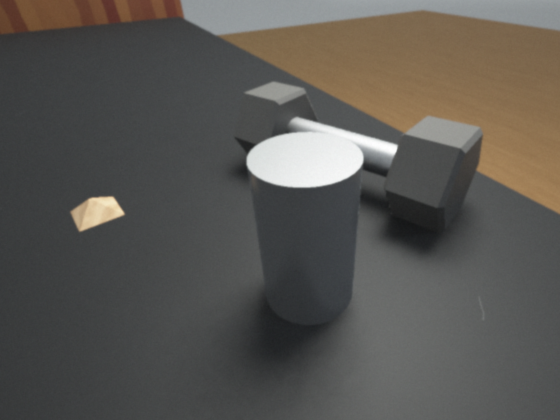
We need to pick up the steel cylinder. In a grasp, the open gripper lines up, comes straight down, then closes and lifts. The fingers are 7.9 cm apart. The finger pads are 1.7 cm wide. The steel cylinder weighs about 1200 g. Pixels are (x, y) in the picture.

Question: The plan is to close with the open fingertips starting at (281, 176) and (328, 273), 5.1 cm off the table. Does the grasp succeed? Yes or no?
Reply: Yes
